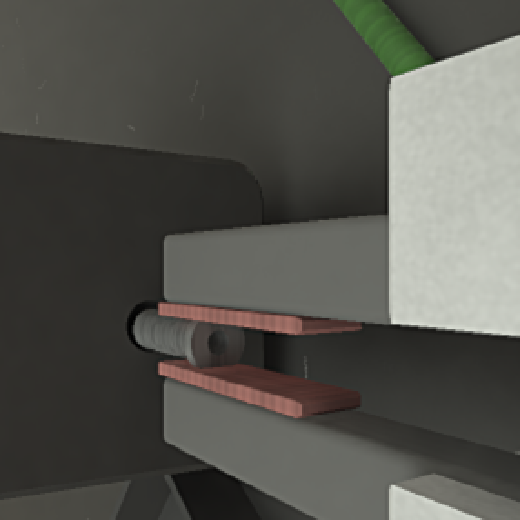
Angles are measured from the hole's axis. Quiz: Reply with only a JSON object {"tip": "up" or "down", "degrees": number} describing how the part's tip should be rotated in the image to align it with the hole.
{"tip": "down", "degrees": 2}
